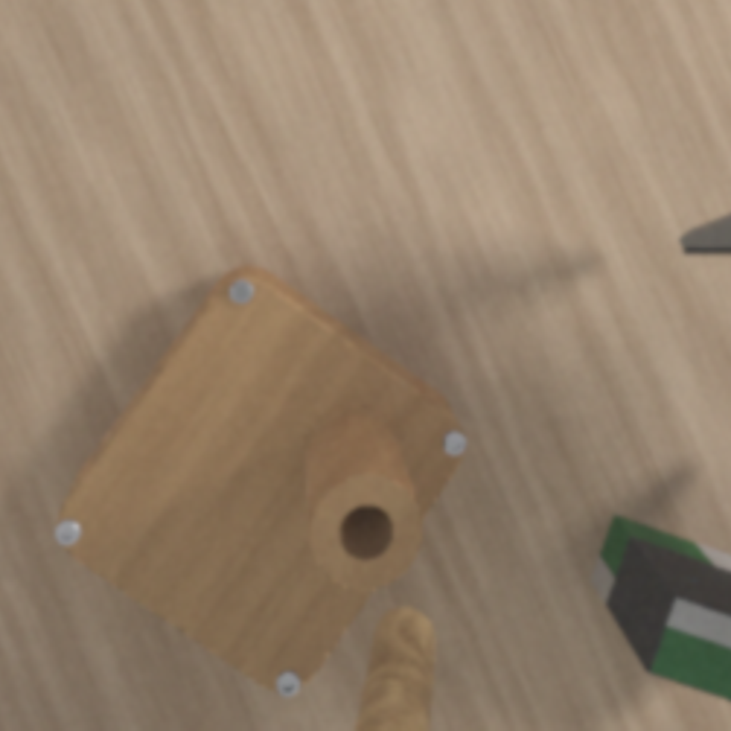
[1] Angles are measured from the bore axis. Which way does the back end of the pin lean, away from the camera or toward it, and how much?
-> Toward the camera, 10 degrees.
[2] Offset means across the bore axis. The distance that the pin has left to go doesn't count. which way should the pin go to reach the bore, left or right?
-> left
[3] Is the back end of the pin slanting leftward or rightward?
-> It slants leftward.
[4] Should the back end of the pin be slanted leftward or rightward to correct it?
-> It should be slanted rightward.
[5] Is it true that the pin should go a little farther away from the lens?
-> Yes
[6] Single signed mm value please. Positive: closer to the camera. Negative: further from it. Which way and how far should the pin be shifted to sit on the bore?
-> -2.1
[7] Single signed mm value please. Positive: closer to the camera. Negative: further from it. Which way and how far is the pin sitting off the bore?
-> 2.1
